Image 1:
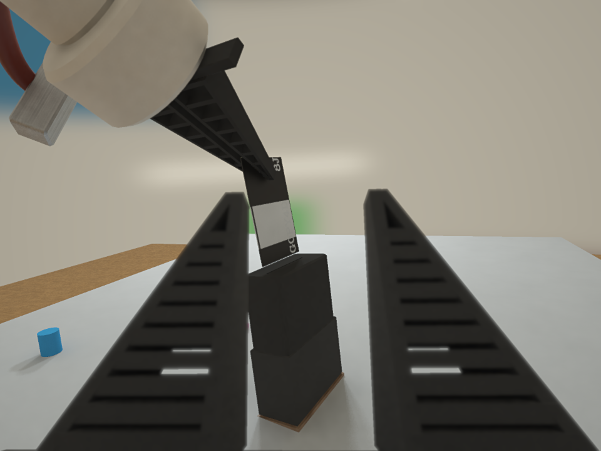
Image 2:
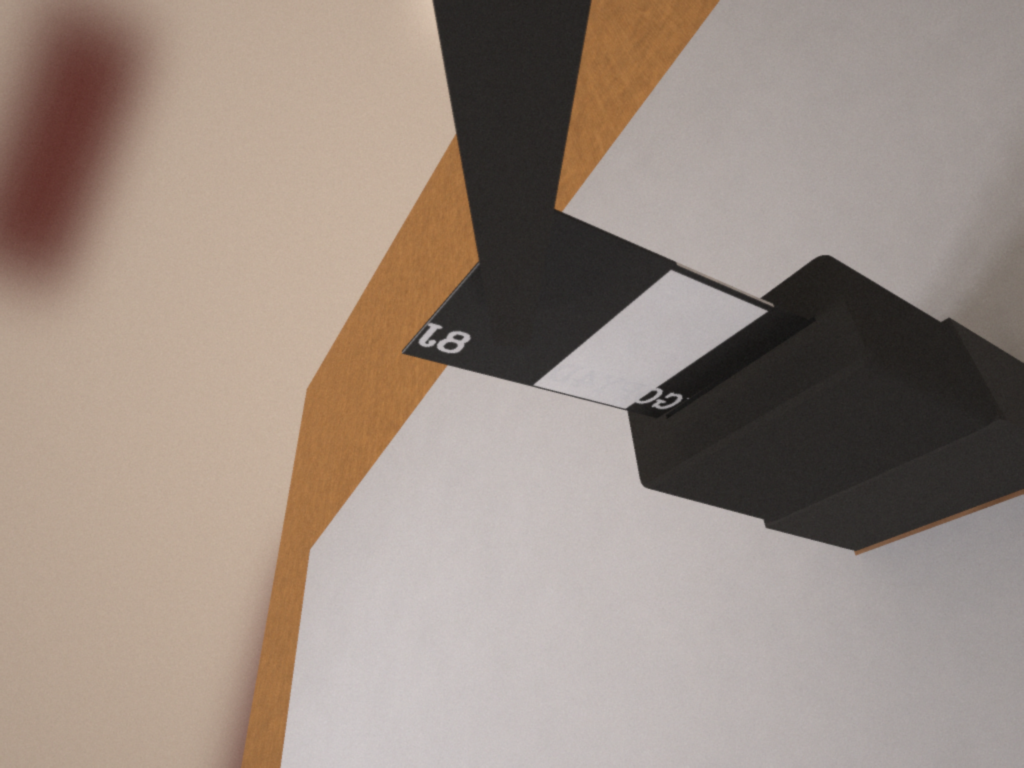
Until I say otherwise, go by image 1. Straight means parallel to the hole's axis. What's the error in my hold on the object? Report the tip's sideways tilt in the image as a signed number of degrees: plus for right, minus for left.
4°
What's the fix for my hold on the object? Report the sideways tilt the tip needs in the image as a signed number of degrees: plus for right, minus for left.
-4°
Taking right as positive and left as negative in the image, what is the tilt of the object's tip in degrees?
4°
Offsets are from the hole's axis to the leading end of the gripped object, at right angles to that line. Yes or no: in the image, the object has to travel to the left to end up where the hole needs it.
No
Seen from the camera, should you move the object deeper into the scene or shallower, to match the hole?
Shallower
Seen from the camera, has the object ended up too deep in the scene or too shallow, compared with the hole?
Too deep
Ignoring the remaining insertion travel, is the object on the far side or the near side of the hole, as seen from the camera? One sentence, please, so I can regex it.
It is on the far side.
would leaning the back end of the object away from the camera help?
no
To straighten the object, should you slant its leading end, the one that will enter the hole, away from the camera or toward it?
away
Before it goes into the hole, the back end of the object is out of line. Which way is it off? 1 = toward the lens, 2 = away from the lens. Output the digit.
2
